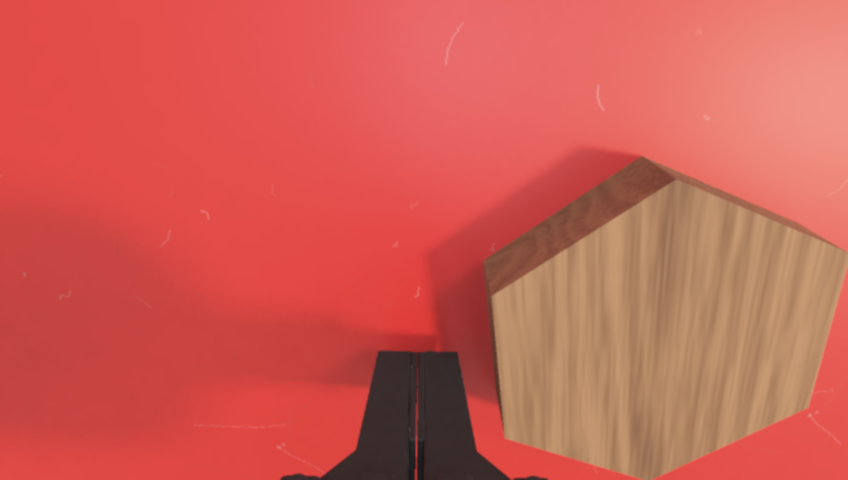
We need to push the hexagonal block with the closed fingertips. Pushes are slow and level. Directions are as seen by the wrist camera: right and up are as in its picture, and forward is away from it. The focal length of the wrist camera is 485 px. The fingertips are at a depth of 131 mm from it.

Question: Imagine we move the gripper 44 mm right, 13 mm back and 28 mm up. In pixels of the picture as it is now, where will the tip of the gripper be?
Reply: [599, 281]

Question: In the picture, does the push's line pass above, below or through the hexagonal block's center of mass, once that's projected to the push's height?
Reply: Above it

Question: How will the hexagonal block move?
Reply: It slides, and turns clockwise by about 20° (seen from above).

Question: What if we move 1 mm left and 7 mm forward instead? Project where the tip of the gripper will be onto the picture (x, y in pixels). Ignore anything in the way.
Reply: [414, 372]

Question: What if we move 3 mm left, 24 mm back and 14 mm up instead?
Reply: [403, 348]

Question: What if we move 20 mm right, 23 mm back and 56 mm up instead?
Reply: [506, 158]
